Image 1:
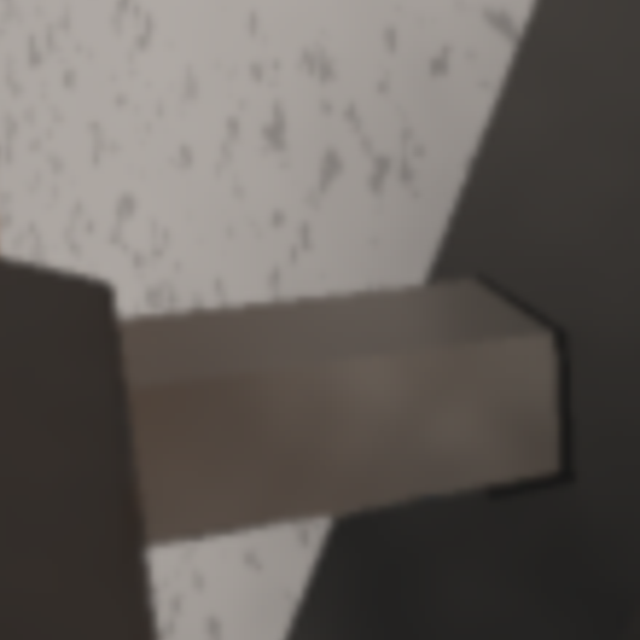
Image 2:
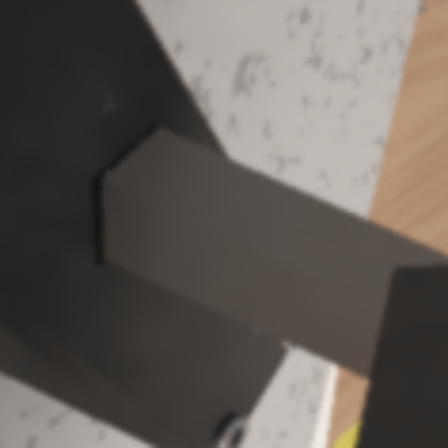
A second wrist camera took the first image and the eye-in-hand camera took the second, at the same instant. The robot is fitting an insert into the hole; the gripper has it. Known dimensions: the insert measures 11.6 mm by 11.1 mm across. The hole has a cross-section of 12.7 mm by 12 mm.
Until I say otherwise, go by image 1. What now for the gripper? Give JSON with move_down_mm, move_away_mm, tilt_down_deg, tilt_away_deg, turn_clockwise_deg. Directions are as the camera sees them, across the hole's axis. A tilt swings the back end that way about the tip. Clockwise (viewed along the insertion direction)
{"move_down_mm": 0.3, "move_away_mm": -0.2, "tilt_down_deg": 0, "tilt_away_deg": 0, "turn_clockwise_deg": 0}
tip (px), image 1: (501, 387)
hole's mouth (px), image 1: (507, 391)
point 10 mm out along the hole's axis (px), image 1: (354, 415)
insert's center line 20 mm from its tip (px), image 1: (177, 435)
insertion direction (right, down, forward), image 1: [0.88, -0.01, 0.47]
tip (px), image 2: (142, 198)
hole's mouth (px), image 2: (138, 200)
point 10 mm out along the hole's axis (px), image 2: (242, 247)
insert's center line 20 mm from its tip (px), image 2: (353, 293)
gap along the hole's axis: 0.2 mm
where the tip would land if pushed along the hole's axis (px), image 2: (140, 197)
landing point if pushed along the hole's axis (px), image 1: (504, 387)
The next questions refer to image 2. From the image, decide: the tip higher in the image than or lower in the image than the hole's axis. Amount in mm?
higher, 0.3 mm
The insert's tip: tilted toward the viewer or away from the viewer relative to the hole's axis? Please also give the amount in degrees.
0 degrees
